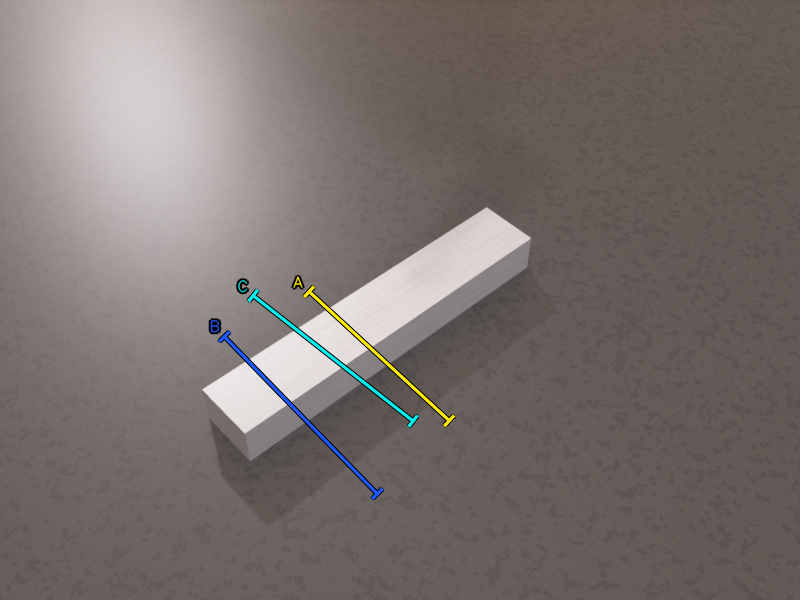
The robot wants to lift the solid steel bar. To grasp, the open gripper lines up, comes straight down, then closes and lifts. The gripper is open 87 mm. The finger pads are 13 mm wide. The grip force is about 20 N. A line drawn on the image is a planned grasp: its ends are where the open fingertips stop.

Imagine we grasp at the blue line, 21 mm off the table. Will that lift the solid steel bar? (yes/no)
no
